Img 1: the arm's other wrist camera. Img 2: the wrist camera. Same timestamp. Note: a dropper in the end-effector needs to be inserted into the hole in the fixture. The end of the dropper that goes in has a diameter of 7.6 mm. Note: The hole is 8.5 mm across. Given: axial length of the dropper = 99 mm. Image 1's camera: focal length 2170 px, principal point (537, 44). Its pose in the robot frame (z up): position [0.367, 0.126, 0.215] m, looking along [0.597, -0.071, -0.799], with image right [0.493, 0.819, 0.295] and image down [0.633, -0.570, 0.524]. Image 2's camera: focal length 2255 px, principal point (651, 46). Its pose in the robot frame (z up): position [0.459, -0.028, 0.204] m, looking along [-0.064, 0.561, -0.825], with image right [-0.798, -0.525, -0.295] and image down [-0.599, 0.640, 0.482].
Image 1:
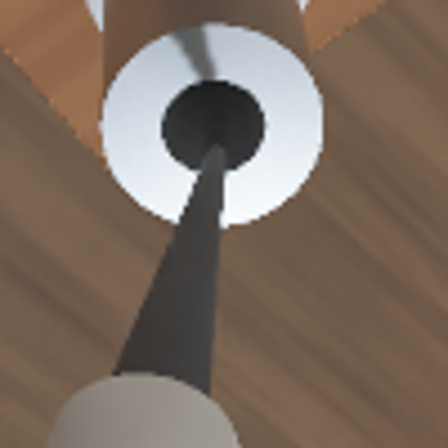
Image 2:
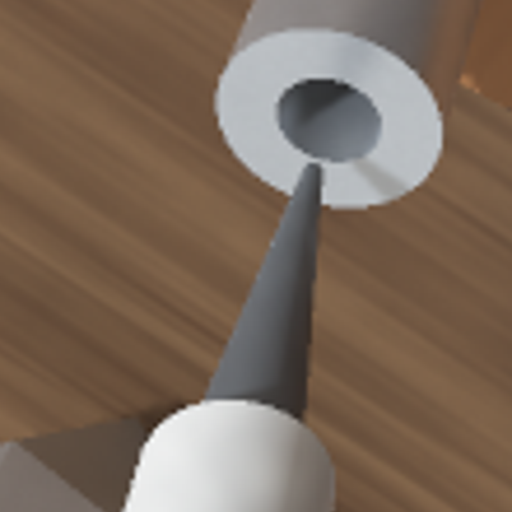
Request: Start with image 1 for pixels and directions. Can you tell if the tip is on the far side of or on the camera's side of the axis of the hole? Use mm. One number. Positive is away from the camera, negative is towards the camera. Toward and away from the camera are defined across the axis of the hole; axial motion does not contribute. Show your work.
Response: Image 1: tip at (217, 154), hole at (213, 127)
Image 2: tip at (313, 170), hole at (329, 120)
Let g be the gap along the axis, d the offset away from image 1's camera, and s the offset to the right in image 1
s ≈ 0.1 mm
In image 1 it looks 2.2 mm out along the axis: 0.41 g + 0.91 d = 2.2
In image 2 it looks 4.0 mm out along the axis: 0.67 g - 0.52 d + 0.54 s = 4.0
Solving: g = 5.8 mm, d = -0.2 mm
=> -0.2
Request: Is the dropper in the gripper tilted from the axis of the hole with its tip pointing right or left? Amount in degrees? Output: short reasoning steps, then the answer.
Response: Tip at (217, 154)
30 mm back along its center line: (161, 383)
If it were straight, that would be at (236, 341)
The difference has a component of 79.1 px left
At about 15.17 px/mm, that's 79.1 / 15.17 = 5.2 mm
Its rear end leans asin(5.2 / 30) = 10° that way, so its tip points right
=> Right, 10°
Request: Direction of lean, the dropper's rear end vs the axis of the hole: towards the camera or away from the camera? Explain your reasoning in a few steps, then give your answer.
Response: Tip at (217, 154)
30 mm back along its center line: (161, 383)
If it were straight, that would be at (236, 341)
The difference has a component of 38.1 px away from the camera
At about 13.06 px/mm, that's 38.1 / 13.06 = 2.9 mm
Its rear end leans asin(2.9 / 30) = 6° that way, so its tip points towards the camera
=> Away
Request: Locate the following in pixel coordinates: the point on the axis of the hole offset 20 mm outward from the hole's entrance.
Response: (224, 237)
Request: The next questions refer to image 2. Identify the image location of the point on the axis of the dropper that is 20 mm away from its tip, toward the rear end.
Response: (276, 320)
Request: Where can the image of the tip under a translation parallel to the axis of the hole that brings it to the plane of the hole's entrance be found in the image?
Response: (329, 123)
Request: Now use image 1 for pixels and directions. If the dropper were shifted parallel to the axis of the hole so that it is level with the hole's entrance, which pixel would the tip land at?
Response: (214, 125)
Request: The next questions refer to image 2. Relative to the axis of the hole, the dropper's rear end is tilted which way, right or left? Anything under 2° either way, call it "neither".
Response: Right
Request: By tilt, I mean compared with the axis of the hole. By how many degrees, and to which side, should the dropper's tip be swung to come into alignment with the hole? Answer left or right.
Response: 3 degrees, right
